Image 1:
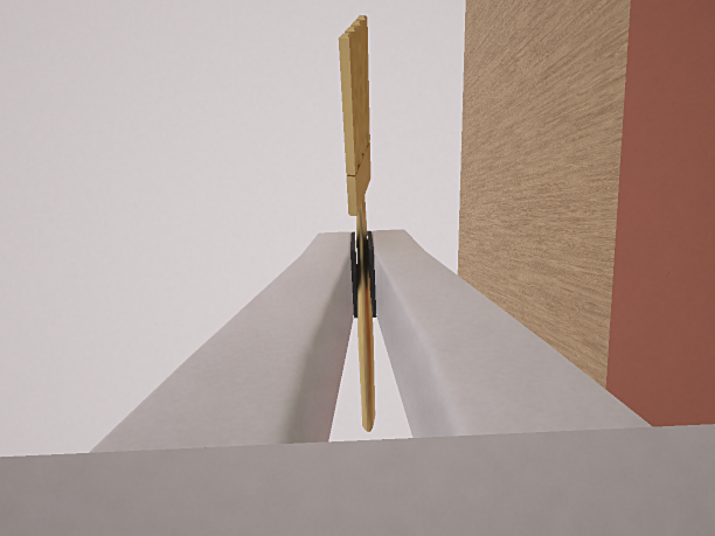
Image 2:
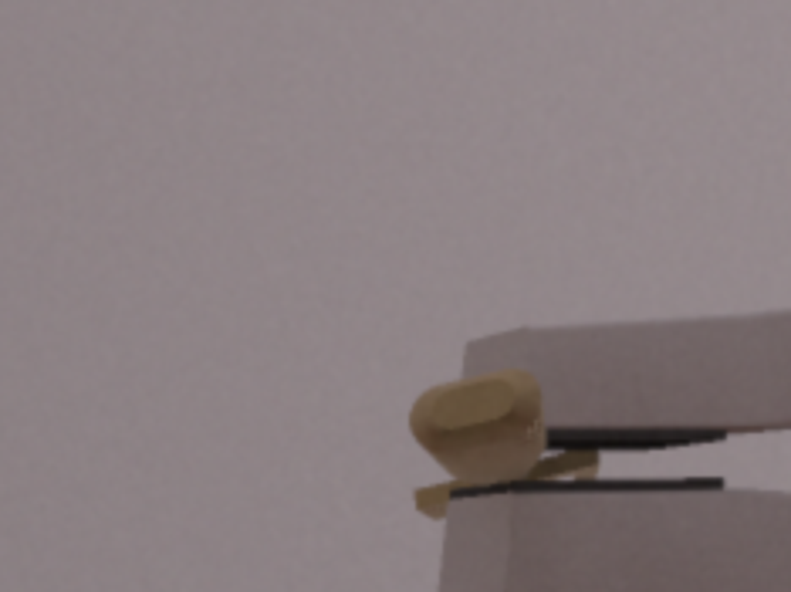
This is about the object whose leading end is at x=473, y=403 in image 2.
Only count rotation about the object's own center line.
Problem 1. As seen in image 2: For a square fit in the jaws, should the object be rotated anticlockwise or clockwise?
clockwise
